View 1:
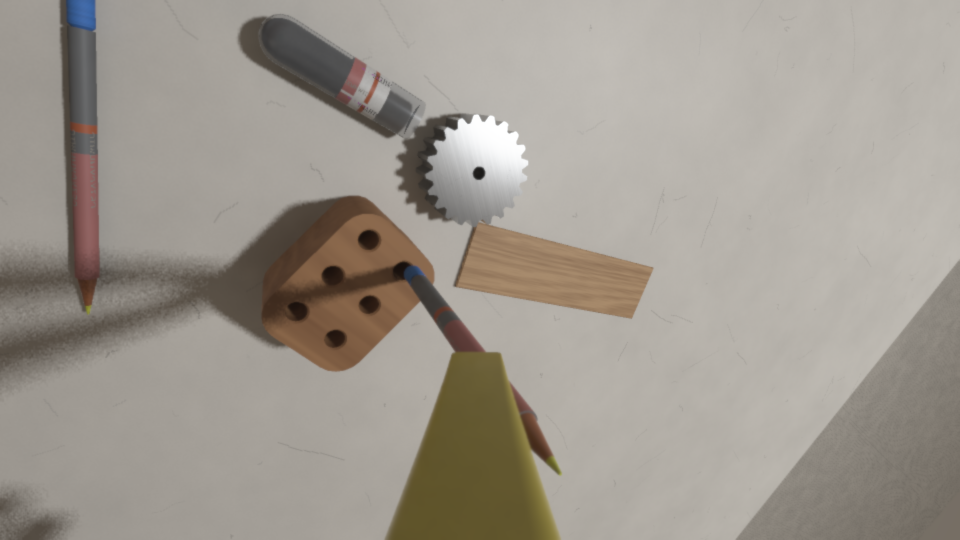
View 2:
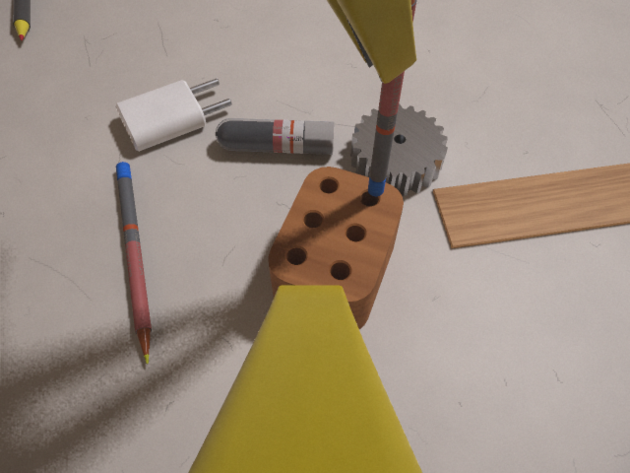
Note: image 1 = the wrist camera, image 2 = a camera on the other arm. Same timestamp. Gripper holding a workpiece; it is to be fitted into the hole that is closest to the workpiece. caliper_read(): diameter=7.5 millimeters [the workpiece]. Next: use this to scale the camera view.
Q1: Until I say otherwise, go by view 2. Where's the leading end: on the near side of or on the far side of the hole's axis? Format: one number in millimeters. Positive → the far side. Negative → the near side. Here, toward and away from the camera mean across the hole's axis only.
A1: +2
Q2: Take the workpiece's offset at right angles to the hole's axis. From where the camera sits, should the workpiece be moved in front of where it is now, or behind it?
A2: in front
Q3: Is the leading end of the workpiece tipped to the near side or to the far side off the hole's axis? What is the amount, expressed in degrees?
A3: 0 deg
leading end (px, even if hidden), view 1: x=411, y=272
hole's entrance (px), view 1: x=403, y=271
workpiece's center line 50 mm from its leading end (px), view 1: x=450, y=325
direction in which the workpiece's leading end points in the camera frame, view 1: [-0.39, -0.35, 0.86]
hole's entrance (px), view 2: x=369, y=197
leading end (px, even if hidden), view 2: x=375, y=191
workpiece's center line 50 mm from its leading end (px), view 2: x=387, y=116
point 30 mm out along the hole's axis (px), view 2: x=375, y=156
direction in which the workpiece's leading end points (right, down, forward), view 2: [0.00, 0.52, 0.85]
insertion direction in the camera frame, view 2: [0.00, 0.52, 0.85]
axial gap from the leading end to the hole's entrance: 3 mm
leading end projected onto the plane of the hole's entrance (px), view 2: x=375, y=195
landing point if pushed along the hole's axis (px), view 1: x=410, y=270
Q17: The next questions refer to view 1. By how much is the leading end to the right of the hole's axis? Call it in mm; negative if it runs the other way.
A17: +3
